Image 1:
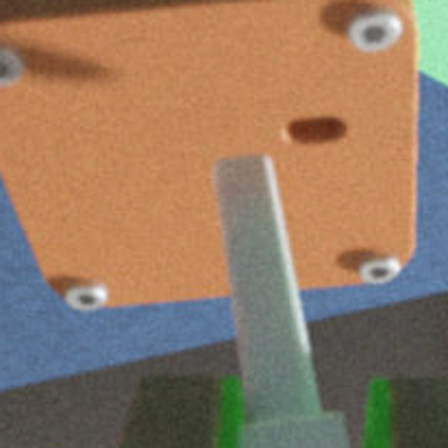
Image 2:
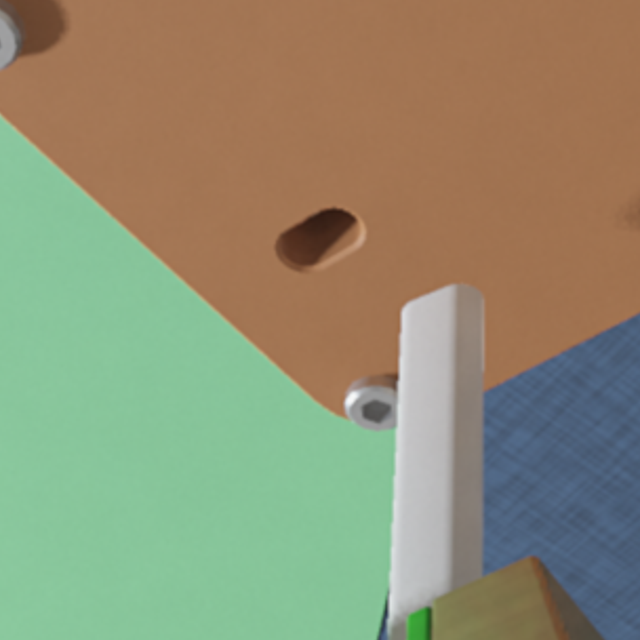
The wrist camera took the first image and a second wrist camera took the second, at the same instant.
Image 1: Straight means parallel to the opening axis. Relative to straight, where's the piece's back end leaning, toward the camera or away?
It's leaning toward the camera.

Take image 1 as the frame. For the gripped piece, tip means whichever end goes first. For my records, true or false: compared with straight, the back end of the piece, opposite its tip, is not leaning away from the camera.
True
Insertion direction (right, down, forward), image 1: [-0.07, -0.80, 0.60]
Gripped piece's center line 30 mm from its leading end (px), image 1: (275, 360)
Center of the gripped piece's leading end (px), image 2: (443, 302)
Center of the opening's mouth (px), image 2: (320, 240)
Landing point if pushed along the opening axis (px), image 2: (444, 232)
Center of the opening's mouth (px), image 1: (314, 131)
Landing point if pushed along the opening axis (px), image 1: (238, 108)

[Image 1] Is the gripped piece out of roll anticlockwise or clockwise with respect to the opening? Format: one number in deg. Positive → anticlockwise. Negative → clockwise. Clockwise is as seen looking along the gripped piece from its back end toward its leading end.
-3

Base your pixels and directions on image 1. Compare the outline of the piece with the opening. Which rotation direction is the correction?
Counterclockwise
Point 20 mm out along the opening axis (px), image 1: (327, 258)
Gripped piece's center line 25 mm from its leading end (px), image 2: (436, 570)
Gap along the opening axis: 9.1 mm

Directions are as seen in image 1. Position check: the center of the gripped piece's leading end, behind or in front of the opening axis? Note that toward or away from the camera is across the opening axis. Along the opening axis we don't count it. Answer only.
In front

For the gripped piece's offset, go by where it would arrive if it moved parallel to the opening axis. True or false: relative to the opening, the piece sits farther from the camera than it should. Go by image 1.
False
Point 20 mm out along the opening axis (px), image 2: (300, 403)

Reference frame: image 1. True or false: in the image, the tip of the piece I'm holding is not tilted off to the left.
False

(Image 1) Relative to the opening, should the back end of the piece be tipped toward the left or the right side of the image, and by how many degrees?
Toward the left side, 5 degrees
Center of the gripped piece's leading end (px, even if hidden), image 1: (240, 164)

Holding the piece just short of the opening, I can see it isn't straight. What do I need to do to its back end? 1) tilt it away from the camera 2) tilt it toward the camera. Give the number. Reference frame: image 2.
2

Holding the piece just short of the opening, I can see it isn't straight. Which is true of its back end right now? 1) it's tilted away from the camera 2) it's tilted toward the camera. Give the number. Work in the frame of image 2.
1
